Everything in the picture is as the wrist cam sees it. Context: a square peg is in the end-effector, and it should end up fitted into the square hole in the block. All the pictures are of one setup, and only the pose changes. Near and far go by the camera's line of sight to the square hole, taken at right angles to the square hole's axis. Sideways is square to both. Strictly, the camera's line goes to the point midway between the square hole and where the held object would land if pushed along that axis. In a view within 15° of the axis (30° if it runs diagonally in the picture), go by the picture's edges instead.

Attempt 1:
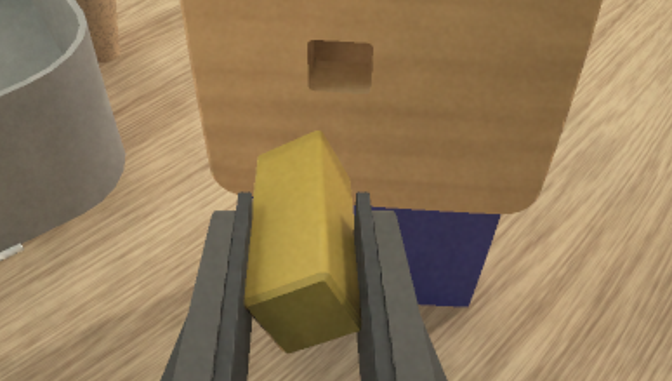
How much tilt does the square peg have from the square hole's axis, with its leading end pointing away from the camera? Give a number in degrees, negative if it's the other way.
13

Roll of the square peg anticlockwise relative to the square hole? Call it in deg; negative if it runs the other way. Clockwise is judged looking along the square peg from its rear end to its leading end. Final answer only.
27

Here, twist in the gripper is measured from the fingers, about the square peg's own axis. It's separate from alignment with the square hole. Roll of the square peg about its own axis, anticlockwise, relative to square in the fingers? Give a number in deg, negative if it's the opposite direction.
27

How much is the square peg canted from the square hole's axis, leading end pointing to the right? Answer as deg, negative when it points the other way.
-6

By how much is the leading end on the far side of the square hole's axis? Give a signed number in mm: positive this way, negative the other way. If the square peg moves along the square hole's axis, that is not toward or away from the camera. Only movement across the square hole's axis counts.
3

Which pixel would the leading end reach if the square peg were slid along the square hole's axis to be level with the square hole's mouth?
[319, 79]

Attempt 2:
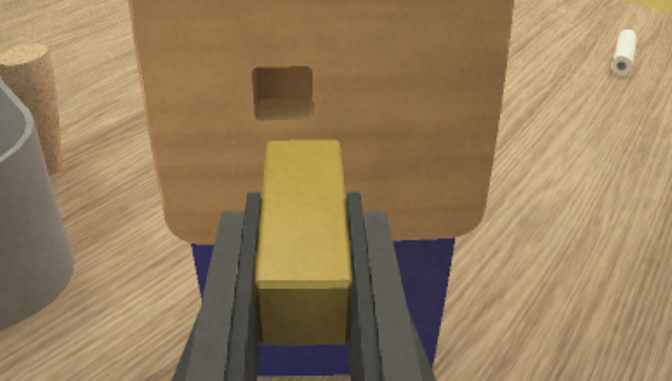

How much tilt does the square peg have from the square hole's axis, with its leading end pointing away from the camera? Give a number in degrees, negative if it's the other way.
0

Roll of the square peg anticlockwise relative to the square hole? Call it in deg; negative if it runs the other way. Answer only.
-1

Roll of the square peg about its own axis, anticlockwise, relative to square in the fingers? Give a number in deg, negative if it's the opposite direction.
1

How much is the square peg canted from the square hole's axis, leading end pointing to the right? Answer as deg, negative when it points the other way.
0

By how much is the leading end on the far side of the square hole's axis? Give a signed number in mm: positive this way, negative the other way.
0

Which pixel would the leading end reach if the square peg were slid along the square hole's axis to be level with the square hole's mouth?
[303, 93]

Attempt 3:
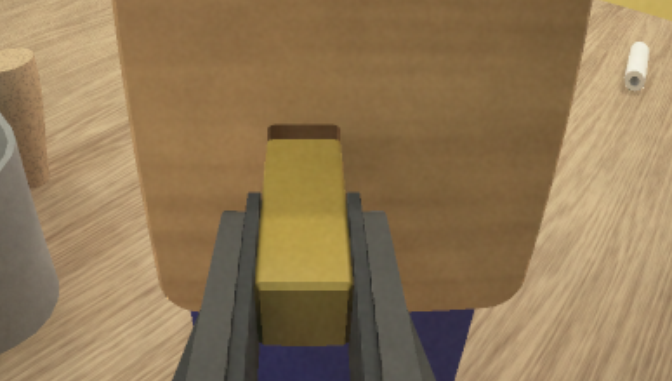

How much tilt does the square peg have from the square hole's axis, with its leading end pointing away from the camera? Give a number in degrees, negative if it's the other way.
0

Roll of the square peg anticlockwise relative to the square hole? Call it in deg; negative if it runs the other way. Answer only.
0

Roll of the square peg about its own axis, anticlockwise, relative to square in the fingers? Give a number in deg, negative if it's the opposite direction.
0

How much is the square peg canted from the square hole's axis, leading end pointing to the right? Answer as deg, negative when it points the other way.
0

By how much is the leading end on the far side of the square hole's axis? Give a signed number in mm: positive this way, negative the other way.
0

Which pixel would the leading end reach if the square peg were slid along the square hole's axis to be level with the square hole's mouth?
[303, 155]

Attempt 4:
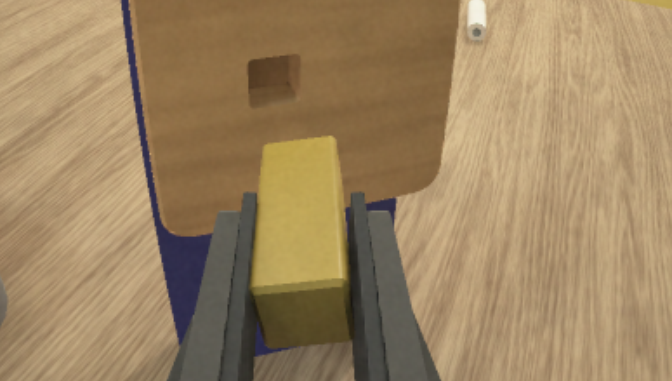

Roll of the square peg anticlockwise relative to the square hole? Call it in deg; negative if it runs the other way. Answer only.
9

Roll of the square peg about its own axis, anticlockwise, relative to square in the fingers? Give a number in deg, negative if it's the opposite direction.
9

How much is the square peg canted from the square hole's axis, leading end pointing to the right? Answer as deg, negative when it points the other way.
16

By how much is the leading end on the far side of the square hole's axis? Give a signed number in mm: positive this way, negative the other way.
-5

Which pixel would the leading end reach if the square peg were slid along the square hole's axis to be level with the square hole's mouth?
[250, 69]

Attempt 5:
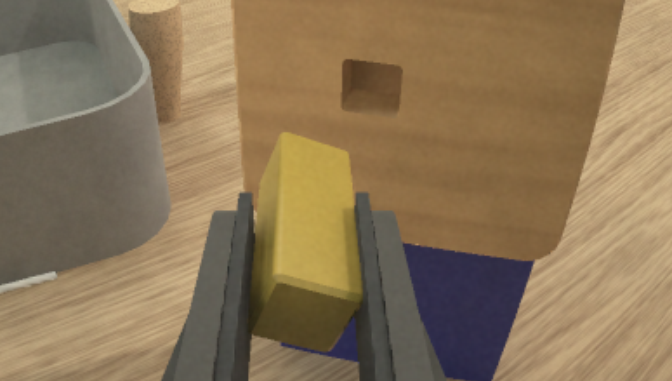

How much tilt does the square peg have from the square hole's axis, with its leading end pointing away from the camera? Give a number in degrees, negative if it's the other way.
6

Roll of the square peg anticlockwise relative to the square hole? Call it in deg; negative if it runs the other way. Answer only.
-21

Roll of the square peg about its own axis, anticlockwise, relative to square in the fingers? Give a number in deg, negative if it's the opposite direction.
-21

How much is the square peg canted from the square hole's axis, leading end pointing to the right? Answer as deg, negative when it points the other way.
-14

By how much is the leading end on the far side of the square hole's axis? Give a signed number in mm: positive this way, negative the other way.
1

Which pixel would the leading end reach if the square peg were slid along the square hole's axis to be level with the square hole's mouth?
[342, 85]

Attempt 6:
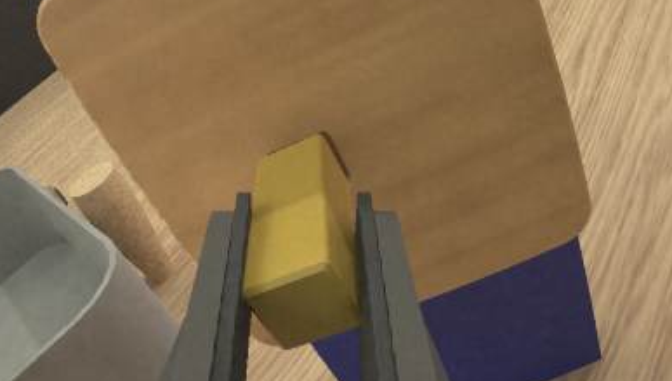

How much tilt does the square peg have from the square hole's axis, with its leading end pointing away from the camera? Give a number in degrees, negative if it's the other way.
2

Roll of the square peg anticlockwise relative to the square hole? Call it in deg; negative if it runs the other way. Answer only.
1

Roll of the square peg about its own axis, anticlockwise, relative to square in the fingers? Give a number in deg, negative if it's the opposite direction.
26

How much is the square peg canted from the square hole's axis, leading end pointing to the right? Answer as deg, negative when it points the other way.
1

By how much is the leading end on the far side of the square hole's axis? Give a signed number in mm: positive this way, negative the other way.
-2

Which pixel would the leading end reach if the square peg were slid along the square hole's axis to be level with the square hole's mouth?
[303, 159]

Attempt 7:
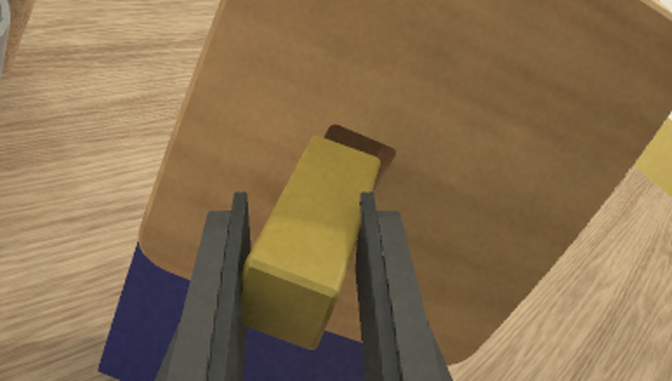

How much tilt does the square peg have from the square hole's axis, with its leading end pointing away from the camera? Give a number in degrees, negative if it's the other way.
2

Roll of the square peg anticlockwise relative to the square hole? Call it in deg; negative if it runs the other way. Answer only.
9

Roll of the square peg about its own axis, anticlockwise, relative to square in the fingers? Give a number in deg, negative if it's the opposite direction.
-15

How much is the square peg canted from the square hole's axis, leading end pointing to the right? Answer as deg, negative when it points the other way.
9

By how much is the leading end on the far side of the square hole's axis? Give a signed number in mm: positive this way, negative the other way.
0

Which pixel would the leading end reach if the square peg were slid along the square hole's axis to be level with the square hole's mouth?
[338, 165]

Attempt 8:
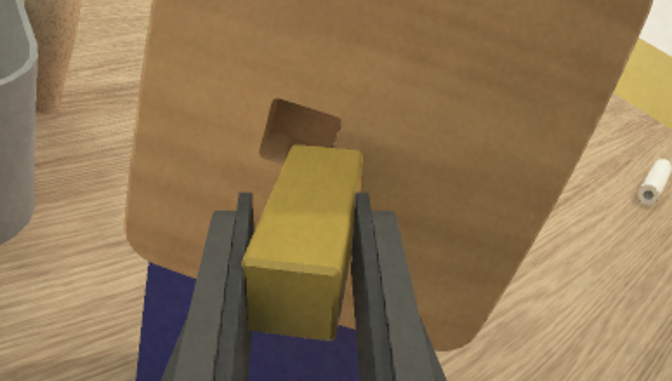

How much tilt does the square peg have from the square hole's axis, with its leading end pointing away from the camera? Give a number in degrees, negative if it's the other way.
4

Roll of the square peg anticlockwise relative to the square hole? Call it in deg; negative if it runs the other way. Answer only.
14

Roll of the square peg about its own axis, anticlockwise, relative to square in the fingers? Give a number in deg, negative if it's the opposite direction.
-1

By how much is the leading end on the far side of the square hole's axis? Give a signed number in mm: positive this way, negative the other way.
3

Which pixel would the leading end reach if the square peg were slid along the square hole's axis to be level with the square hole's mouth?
[329, 165]
